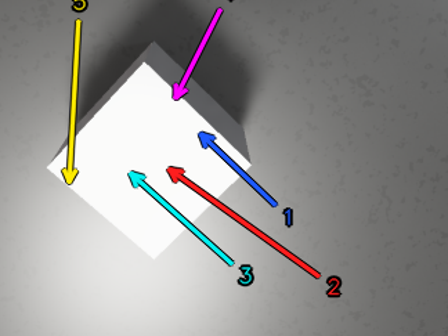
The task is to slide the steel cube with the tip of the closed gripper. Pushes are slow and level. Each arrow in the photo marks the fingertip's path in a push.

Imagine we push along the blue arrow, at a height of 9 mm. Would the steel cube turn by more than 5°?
Yes
